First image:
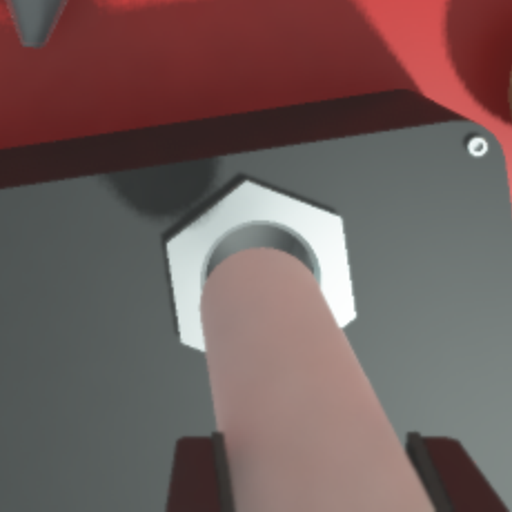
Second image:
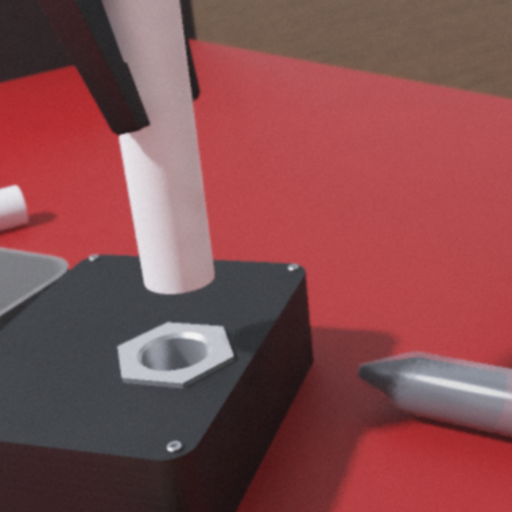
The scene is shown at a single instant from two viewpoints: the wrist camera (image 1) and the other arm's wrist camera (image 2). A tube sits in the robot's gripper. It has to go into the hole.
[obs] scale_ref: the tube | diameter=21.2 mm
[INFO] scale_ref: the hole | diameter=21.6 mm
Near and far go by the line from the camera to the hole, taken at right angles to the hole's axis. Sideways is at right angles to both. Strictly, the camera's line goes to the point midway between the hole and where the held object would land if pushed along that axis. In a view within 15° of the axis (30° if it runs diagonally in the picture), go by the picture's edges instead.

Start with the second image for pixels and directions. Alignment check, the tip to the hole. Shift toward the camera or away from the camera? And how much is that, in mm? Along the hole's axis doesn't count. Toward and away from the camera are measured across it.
0.6 mm toward
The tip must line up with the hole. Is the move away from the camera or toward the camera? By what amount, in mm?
0.6 mm toward
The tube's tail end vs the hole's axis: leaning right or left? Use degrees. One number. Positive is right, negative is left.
+1
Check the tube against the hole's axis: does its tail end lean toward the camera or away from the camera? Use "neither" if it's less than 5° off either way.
neither
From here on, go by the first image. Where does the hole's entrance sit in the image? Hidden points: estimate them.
[261, 280]
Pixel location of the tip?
[261, 308]
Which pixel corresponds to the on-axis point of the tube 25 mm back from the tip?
[283, 376]
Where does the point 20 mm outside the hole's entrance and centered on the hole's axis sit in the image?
[279, 321]
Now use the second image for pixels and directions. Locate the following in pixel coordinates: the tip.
[179, 278]
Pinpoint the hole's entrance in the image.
[174, 351]
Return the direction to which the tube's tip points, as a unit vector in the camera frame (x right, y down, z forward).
[0.07, 0.87, 0.49]
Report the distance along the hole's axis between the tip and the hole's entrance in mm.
24.3 mm
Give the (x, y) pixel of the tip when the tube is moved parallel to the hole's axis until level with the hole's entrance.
[191, 347]
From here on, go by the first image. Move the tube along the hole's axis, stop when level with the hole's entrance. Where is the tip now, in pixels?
[241, 259]
